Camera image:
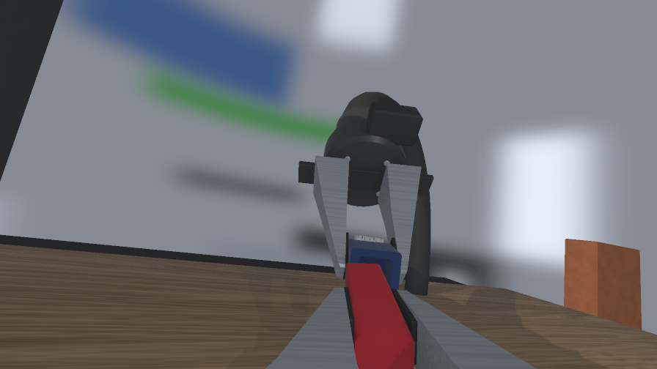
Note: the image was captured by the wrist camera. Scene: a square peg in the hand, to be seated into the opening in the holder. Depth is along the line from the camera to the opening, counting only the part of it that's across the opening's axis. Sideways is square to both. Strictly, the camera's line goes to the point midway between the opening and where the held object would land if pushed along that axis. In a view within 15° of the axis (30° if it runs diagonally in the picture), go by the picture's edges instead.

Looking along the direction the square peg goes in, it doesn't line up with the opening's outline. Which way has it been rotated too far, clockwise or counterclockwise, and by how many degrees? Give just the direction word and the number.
counterclockwise 5
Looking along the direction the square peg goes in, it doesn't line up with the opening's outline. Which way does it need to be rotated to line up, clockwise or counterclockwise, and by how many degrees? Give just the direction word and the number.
clockwise 5
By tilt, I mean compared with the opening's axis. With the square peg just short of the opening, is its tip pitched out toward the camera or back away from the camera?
Out toward the camera
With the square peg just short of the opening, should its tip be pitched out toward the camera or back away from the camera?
Back away from the camera
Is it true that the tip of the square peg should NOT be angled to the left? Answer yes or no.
no
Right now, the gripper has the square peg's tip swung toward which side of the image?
Right
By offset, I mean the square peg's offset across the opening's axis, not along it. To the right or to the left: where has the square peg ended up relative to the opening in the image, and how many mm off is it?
To the left, 6.5 mm
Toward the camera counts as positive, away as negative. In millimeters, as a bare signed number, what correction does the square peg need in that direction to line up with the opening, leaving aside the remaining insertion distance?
-5.1
